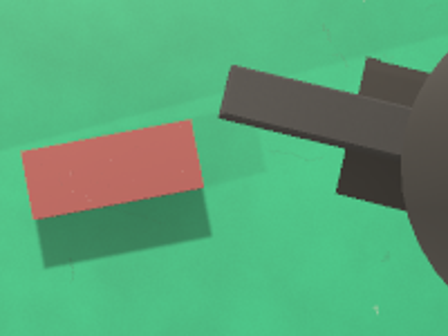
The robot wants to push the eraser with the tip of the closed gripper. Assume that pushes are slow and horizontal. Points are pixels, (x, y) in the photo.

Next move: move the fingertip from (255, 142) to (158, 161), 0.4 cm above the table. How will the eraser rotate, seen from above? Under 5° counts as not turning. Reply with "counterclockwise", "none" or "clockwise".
none
